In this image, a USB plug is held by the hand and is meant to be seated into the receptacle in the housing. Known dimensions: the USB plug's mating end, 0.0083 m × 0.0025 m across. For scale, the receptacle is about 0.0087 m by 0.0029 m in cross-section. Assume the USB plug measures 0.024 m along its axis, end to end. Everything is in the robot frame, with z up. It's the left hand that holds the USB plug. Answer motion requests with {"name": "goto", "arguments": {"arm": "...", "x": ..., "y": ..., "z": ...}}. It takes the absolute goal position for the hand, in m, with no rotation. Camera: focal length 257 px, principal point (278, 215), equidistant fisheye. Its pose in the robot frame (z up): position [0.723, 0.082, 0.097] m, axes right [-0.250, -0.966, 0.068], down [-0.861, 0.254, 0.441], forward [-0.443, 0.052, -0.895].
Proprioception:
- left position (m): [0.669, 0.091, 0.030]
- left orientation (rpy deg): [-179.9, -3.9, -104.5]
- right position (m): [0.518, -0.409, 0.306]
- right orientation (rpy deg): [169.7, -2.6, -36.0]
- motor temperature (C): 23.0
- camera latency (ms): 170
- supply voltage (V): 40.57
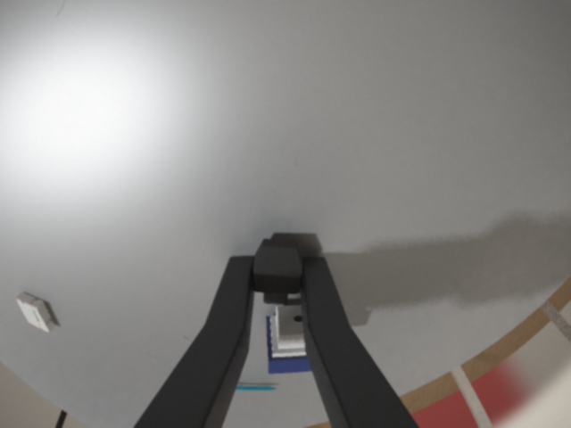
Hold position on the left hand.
{"name": "goto", "arguments": {"arm": "left", "x": 0.669, "y": 0.091, "z": 0.030}}
